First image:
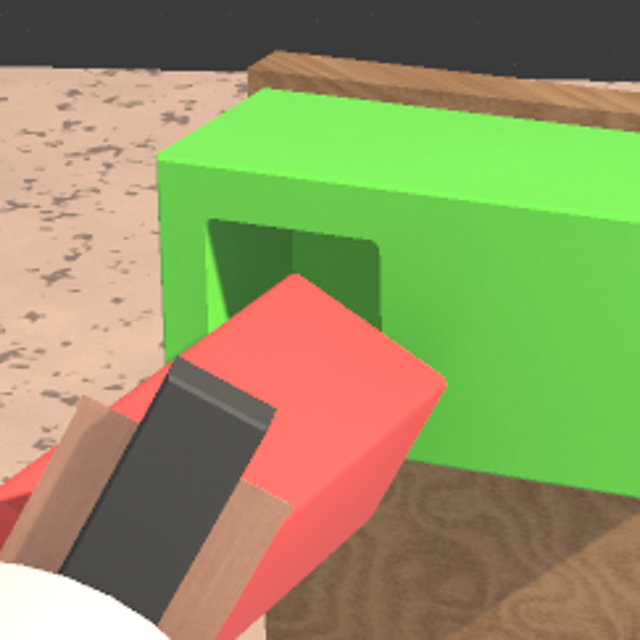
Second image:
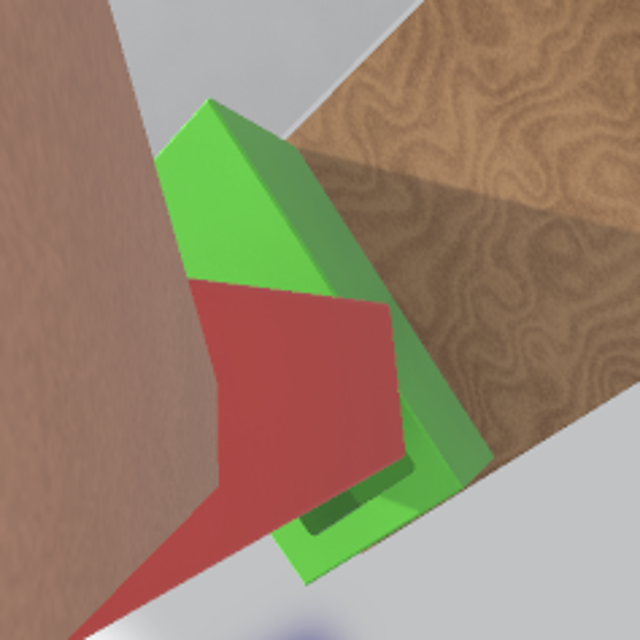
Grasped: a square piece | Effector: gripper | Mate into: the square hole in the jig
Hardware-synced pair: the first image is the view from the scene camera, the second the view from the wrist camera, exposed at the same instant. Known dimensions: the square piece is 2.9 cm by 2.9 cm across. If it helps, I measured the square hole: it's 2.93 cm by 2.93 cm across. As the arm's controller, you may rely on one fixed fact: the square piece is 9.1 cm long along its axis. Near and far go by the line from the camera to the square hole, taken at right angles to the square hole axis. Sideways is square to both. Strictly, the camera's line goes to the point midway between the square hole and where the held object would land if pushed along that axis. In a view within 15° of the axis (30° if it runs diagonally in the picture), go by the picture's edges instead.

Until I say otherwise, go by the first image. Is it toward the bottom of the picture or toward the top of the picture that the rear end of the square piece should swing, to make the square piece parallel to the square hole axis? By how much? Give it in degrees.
0.0°
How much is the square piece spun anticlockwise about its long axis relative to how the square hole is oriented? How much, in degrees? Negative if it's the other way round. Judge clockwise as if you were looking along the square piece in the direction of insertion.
-28.8
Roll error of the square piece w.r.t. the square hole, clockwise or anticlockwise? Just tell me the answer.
clockwise
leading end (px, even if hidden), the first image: (333, 395)
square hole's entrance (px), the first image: (293, 320)
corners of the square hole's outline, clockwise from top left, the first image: (204, 217), (379, 241), (383, 424), (210, 396)
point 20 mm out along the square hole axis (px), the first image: (233, 365)
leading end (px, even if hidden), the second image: (330, 389)
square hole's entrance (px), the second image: (324, 446)
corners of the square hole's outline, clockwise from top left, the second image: (235, 425), (336, 344), (418, 469), (312, 538)
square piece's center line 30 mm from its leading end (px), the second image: (253, 403)
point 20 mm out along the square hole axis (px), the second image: (279, 463)
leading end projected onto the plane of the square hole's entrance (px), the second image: (336, 387)
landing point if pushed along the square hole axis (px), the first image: (342, 387)
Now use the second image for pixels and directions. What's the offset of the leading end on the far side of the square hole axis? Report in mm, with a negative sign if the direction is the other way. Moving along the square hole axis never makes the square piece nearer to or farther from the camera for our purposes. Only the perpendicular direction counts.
-7
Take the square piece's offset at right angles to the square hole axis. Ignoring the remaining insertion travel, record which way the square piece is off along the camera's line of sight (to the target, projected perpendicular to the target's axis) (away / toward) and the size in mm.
Toward, 7 mm
